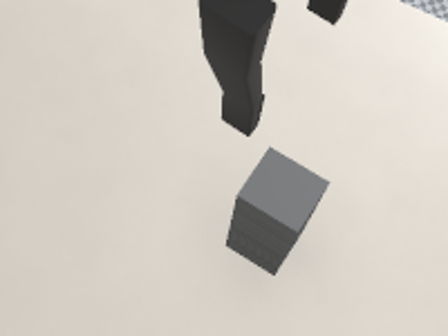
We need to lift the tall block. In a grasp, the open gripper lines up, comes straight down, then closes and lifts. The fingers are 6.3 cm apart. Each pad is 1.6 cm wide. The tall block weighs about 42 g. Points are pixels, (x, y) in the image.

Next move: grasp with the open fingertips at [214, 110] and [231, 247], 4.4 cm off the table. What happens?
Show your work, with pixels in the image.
Way in: clear.
The fingers overlap it by 2.4 cm from their tips.
They only catch its edge, so the first finger pushes it aside.
Answer: A finger catches its edge, and pushes it aside.
